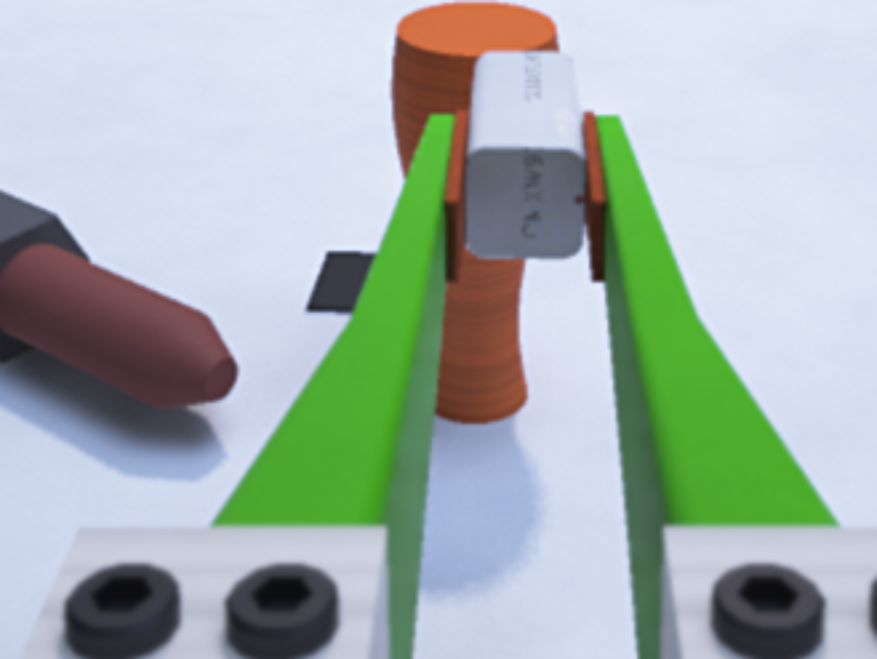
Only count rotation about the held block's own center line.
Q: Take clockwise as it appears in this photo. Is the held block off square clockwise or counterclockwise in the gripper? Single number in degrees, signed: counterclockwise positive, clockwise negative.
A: -1.2
